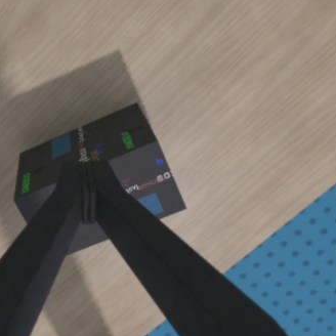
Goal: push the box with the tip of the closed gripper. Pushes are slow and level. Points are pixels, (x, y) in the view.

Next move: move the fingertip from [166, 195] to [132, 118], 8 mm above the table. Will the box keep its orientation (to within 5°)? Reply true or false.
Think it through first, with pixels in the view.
In the view, it goes mostly up.
The center of mass is at [95, 178]. Projected to the push's height, it's at [91, 160].
The push's line passes right of the center of mass.
Pushing up, right of the center of mass, turns it counterclockwise.
Answer: false
